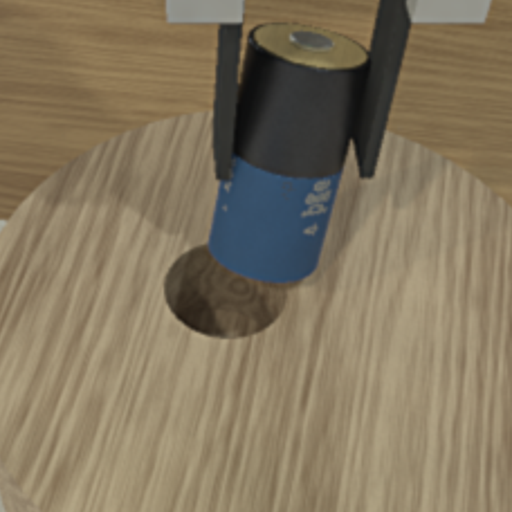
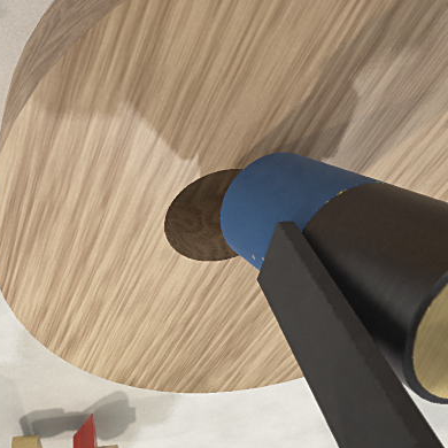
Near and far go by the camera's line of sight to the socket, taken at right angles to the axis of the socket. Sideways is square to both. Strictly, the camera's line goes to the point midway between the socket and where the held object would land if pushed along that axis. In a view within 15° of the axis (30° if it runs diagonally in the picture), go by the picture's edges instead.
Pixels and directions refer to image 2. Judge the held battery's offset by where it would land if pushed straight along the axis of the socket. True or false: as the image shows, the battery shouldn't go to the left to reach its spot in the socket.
False

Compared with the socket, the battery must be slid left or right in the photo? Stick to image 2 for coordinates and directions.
Left

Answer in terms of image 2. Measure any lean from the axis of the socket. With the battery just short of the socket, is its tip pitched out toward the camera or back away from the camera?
Back away from the camera

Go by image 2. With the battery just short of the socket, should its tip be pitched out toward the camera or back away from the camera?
Out toward the camera

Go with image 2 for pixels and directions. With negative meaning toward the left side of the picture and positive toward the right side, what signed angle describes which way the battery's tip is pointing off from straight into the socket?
-17°
